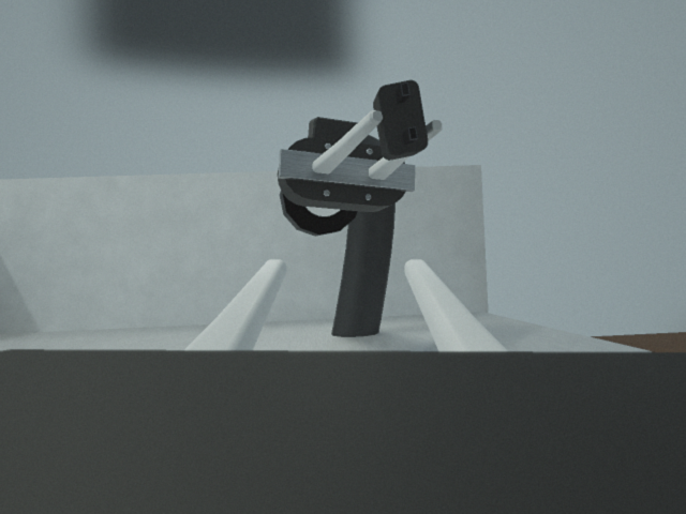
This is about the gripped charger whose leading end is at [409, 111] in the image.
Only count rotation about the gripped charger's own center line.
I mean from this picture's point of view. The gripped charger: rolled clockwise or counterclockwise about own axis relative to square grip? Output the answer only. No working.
counterclockwise
